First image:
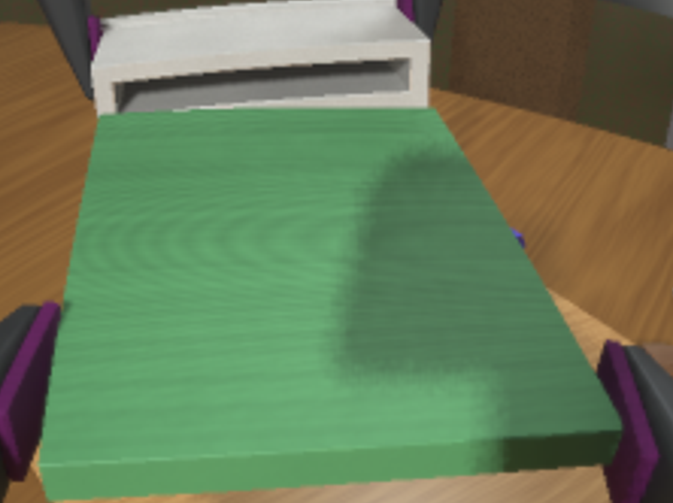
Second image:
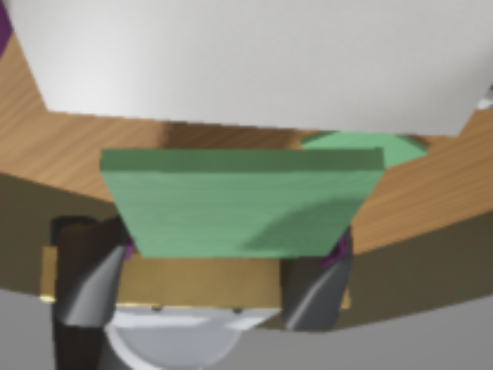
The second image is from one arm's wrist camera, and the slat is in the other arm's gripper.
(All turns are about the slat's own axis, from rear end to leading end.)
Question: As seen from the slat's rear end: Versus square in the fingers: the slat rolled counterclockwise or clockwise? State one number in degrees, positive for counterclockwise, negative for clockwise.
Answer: 0
